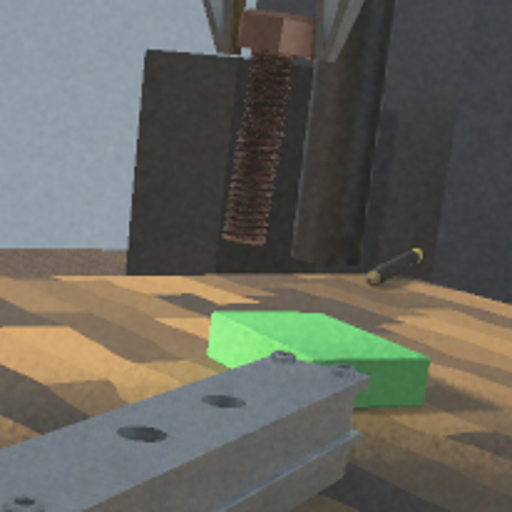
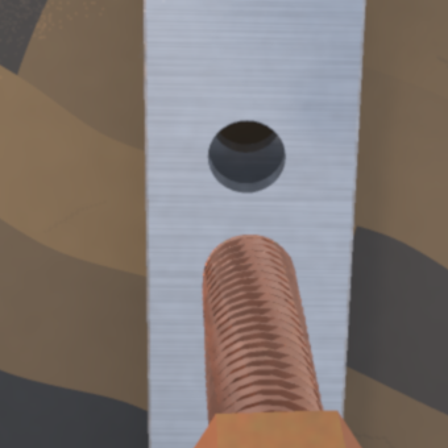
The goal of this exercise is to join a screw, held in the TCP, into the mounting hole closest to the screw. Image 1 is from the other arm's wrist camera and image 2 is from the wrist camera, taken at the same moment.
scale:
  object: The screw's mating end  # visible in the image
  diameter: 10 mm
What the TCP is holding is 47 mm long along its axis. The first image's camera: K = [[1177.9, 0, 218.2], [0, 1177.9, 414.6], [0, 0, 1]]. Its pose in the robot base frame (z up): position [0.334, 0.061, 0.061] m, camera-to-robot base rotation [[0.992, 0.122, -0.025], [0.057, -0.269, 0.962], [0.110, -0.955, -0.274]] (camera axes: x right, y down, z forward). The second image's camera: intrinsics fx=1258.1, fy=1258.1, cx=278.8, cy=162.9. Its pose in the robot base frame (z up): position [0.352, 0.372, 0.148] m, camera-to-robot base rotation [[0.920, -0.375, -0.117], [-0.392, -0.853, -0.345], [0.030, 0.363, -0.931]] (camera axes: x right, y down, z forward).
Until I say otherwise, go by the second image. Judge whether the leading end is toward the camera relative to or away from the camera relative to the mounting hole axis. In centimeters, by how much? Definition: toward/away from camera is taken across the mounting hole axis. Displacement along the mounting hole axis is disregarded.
Toward, 0.07 cm
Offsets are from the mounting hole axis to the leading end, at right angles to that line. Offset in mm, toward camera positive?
0.7 mm
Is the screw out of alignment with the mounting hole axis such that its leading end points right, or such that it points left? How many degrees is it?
Left, 3 degrees
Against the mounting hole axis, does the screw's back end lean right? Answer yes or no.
Yes
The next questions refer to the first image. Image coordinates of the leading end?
(243, 240)
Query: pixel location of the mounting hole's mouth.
(223, 401)
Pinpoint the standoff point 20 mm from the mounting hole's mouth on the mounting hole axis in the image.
(233, 314)
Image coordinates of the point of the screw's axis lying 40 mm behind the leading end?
(274, 50)
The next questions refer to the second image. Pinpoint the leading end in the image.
(248, 274)
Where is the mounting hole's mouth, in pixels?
(246, 157)
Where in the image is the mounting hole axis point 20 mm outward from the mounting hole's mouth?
(247, 217)
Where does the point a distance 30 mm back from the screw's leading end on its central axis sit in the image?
(267, 431)
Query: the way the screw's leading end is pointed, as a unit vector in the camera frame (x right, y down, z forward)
[-0.08, -0.35, 0.93]
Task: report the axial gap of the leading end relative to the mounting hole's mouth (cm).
3.65 cm
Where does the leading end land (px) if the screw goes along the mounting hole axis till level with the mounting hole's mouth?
(246, 152)
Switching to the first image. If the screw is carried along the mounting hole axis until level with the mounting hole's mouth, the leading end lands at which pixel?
(224, 400)
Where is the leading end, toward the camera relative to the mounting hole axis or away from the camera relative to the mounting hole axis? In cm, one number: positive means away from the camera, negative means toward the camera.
0.07
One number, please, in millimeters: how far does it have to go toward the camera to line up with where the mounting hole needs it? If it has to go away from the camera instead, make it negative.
+0.7 mm
